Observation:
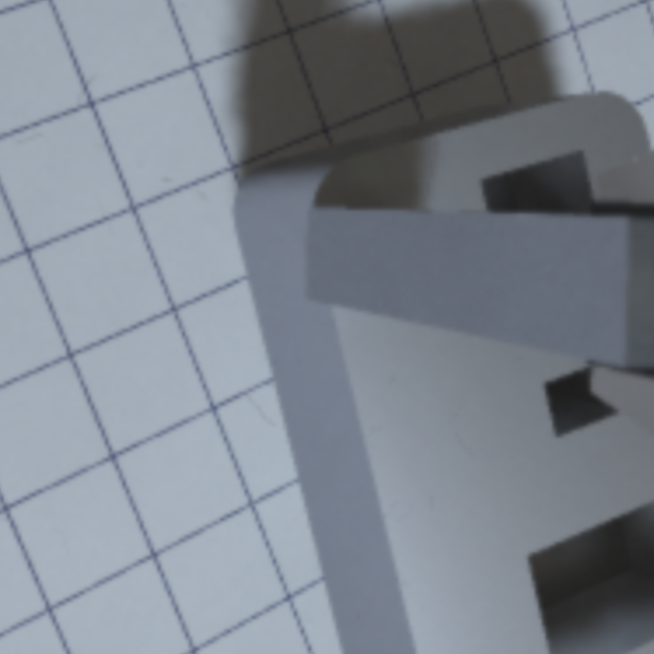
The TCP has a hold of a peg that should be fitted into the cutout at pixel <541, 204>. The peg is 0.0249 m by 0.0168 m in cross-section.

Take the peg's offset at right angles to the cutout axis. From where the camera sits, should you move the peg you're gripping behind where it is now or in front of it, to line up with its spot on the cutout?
Behind

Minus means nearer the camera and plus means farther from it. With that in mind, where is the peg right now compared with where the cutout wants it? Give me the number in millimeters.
-40.9 mm

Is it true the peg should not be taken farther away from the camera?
No

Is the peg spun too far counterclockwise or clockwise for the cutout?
Clockwise

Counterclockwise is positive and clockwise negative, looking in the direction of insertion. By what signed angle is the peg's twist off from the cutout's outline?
-16°

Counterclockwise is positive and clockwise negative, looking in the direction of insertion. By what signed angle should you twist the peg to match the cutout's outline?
+16°

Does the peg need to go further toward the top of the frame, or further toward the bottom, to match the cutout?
Further toward the top
